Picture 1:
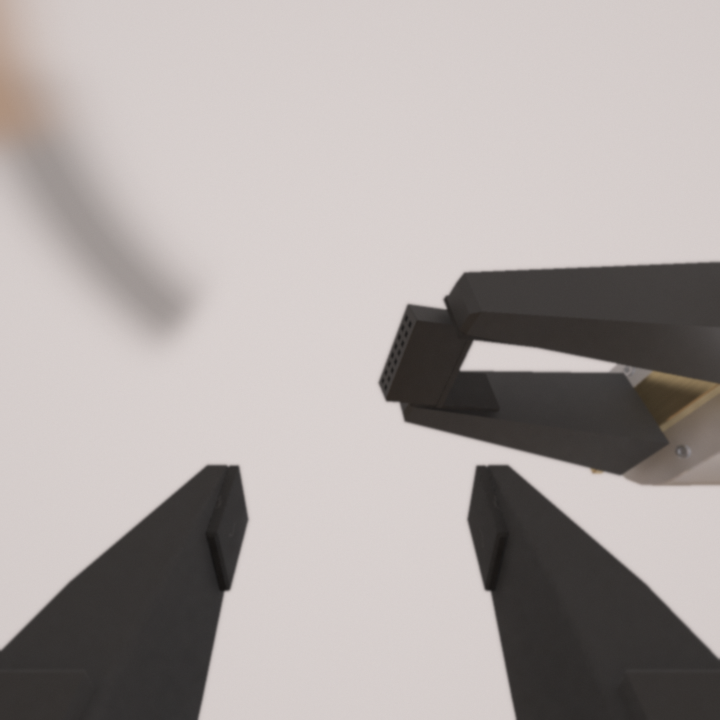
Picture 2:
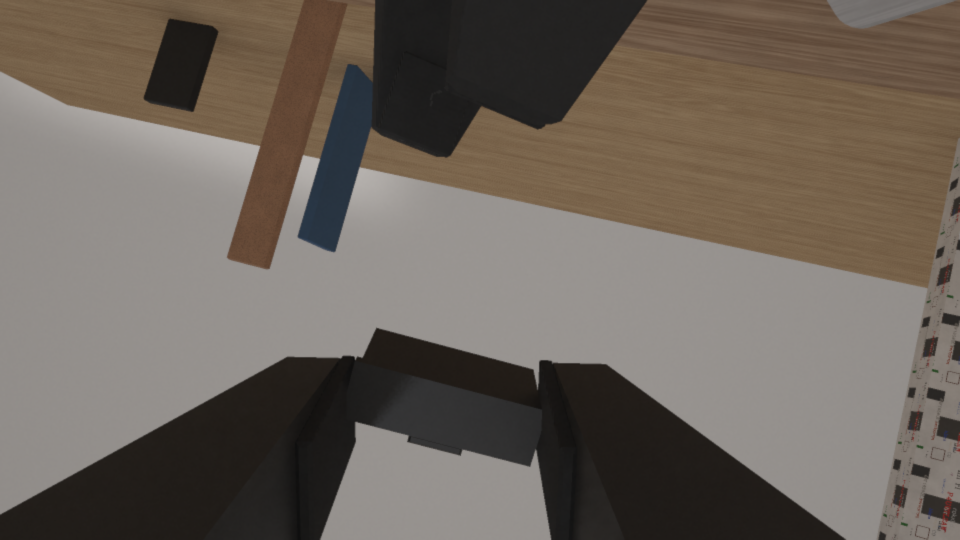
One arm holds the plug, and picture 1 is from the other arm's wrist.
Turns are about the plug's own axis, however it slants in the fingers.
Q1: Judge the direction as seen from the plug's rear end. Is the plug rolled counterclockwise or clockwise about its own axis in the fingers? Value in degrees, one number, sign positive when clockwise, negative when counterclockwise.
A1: 14

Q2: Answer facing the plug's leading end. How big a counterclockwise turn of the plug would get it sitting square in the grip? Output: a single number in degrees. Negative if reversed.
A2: -14

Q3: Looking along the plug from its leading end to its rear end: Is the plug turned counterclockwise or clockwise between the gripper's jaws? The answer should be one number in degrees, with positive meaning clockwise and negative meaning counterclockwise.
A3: -14
